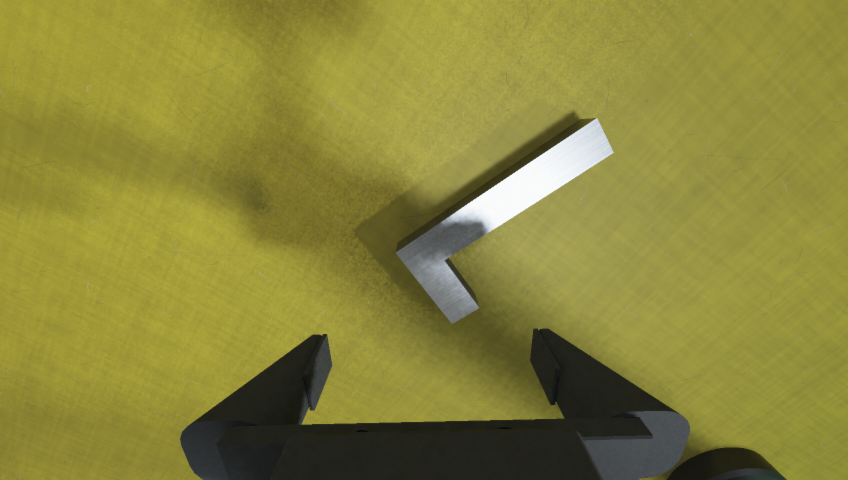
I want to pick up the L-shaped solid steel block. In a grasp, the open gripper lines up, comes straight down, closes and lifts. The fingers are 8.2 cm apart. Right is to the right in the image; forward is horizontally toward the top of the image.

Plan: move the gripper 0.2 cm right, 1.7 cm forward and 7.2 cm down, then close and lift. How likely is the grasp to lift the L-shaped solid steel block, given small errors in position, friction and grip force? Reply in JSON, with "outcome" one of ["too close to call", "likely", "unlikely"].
{"outcome": "likely"}

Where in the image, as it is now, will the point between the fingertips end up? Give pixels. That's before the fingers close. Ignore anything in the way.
(430, 245)

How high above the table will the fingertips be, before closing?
0.9 cm

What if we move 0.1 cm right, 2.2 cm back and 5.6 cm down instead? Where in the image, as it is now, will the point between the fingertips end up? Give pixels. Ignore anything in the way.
(429, 315)

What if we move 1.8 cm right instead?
(473, 347)

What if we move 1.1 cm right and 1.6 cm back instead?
(456, 377)

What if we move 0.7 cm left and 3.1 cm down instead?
(415, 306)
